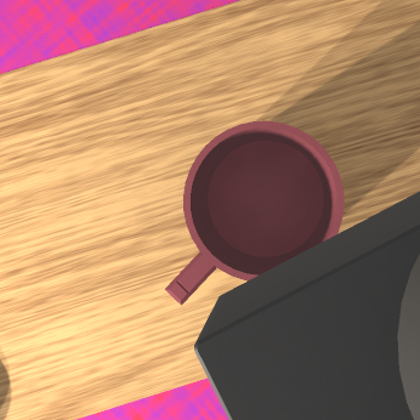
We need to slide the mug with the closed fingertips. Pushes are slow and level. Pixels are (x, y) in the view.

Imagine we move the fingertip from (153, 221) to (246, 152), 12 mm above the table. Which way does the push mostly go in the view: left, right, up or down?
right

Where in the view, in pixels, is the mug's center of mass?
(257, 207)

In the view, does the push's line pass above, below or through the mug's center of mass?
Above it

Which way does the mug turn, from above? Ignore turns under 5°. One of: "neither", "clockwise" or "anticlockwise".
clockwise
